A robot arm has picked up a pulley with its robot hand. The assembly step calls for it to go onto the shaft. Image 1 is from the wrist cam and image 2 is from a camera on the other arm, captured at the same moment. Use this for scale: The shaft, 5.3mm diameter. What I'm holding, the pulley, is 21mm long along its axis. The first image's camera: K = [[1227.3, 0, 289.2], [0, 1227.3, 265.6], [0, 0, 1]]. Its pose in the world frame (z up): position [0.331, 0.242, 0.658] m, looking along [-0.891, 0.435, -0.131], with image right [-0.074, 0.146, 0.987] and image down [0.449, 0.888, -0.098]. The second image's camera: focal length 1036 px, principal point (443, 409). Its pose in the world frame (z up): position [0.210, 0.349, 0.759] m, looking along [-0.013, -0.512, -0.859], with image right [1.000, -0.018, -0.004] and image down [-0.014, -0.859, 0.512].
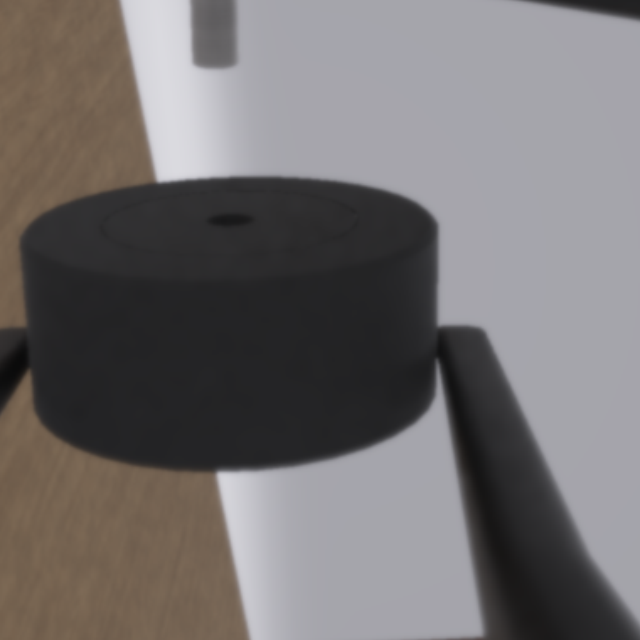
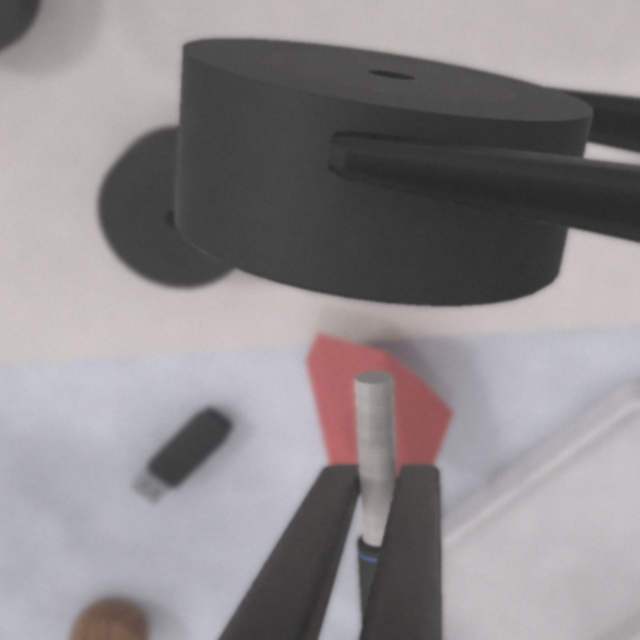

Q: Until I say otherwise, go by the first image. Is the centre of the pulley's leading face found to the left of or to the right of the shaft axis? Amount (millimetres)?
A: 1 mm right
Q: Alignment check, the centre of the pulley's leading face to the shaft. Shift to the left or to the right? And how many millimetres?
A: 1 mm left
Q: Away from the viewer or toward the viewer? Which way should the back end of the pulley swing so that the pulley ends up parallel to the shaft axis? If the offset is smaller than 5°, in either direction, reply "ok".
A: Away
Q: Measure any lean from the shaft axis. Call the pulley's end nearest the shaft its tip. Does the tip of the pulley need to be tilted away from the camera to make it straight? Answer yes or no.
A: no
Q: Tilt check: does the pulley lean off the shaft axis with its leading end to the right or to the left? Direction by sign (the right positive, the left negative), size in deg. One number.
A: -0.8
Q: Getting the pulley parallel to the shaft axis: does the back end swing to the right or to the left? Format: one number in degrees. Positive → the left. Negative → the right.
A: 0.8
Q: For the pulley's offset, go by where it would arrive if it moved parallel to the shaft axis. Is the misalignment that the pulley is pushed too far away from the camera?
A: No
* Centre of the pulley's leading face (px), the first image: (230, 219)
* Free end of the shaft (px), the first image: (215, 62)
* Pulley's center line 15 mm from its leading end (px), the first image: (234, 338)
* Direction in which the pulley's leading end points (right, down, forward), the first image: [-0.02, -0.96, -0.29]
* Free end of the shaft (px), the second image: (373, 376)
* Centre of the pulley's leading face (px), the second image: (370, 241)
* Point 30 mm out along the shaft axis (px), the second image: (363, 154)
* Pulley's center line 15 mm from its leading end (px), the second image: (385, 123)
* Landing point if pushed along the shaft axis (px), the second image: (376, 380)
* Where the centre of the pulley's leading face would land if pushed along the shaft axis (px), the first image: (226, 63)
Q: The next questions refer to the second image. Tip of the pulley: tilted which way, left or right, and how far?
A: 9.6° to the left
